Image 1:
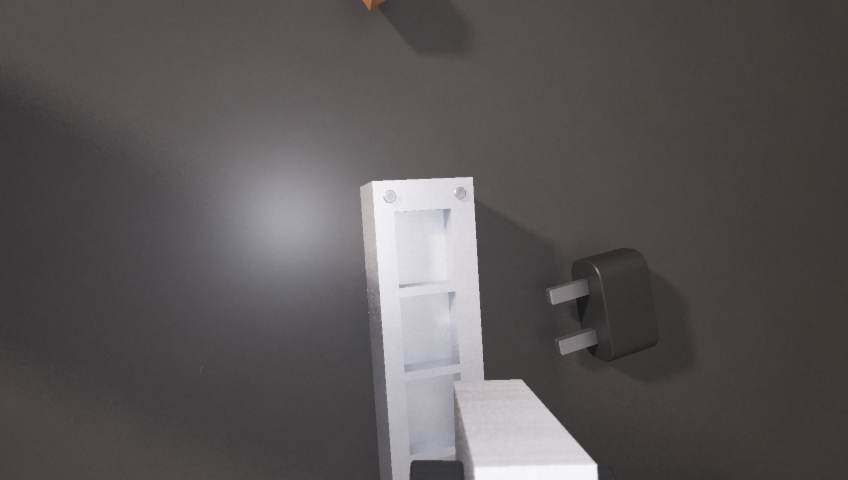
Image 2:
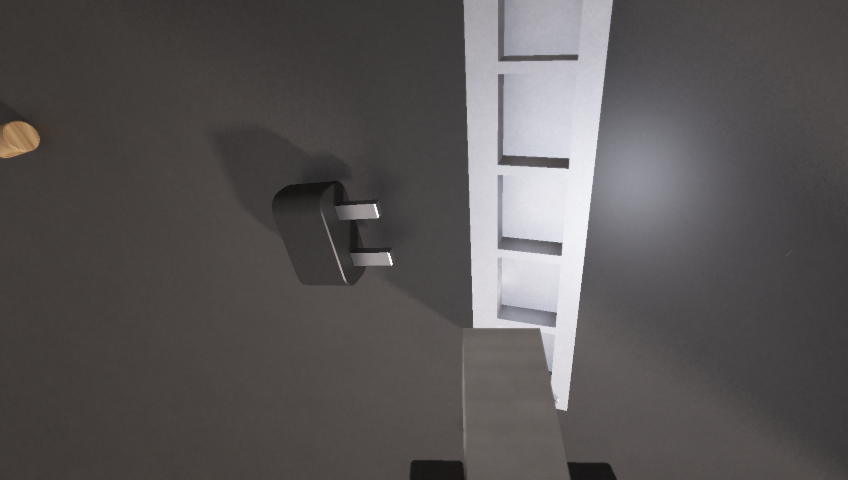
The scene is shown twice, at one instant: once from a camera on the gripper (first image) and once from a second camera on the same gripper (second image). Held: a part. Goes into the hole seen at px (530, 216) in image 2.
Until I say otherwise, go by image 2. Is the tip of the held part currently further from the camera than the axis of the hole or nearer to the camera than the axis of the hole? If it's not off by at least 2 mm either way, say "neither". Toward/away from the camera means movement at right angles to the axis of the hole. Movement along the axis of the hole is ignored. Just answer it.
Further
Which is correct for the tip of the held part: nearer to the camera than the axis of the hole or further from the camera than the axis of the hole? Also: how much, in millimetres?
15.0 mm further
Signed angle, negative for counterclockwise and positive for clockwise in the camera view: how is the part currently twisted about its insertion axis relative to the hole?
3°
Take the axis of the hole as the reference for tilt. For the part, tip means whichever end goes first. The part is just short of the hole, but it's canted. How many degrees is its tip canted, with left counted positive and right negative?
+17°
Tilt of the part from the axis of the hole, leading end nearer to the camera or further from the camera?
Nearer
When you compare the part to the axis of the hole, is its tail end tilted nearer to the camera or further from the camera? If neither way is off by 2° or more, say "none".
Further
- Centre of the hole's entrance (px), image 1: (435, 413)
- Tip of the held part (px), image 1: (488, 426)
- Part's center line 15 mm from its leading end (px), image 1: (497, 448)
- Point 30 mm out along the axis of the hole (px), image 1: (466, 452)
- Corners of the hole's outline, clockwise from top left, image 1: (405, 381), (460, 372), (464, 443), (409, 455)
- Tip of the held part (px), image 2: (498, 360)
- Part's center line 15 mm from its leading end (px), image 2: (504, 414)
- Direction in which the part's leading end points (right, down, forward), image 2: [0.04, -0.61, 0.79]
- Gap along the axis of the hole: 47.8 mm
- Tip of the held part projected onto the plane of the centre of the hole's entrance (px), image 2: (528, 257)
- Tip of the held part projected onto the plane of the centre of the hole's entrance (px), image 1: (433, 371)
